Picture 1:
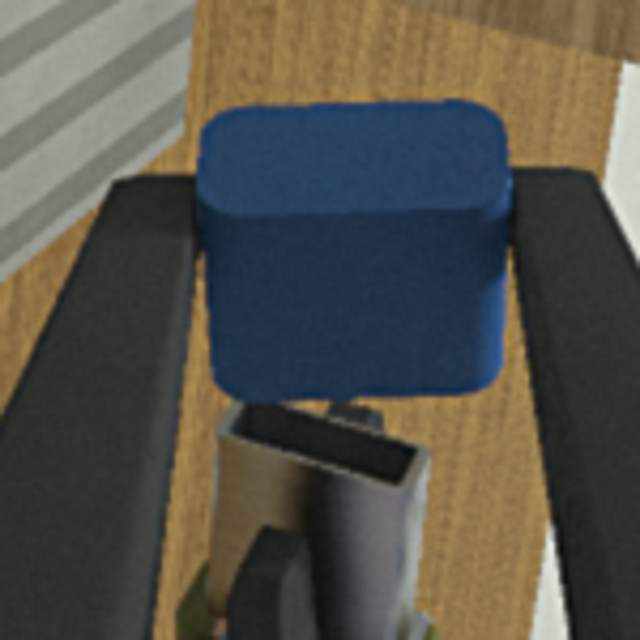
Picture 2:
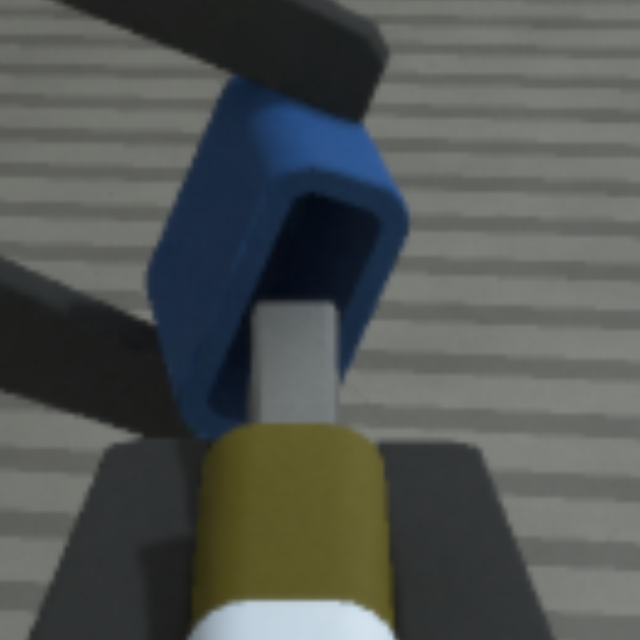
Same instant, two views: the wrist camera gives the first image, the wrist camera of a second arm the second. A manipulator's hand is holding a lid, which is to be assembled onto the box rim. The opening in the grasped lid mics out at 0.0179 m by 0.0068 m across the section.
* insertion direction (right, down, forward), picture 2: [0.02, 0.36, -0.93]
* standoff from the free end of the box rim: 10.4 mm
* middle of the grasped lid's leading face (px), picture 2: (293, 314)

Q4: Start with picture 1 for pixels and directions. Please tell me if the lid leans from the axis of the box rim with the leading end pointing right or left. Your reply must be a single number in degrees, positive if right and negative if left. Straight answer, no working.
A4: 4

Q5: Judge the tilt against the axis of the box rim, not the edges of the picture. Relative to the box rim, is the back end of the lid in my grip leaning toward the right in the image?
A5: No
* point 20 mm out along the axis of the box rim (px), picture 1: (339, 236)

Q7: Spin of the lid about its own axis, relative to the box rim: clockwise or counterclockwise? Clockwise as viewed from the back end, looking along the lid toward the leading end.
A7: counterclockwise
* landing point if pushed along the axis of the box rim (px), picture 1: (347, 448)
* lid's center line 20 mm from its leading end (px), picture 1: (353, 155)
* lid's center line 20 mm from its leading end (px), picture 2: (250, 200)

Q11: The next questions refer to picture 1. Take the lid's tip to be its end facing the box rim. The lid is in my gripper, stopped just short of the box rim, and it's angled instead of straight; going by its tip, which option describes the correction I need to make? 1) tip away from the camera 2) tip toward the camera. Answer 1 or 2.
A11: 2

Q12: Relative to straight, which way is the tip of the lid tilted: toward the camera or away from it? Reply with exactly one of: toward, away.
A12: away
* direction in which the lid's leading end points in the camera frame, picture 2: [0.19, 0.34, -0.92]
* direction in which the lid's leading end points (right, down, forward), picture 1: [0.00, 0.81, 0.59]
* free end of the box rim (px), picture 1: (323, 440)
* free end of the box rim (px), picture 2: (293, 414)
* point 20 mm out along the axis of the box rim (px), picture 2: (294, 278)
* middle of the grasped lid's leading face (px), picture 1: (356, 344)
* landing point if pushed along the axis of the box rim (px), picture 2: (293, 387)

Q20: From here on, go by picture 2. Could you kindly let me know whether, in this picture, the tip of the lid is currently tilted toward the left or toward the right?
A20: The tip is tilted toward the right.

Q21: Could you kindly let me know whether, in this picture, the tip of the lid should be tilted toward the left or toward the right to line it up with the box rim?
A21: The tip should be tilted toward the left.
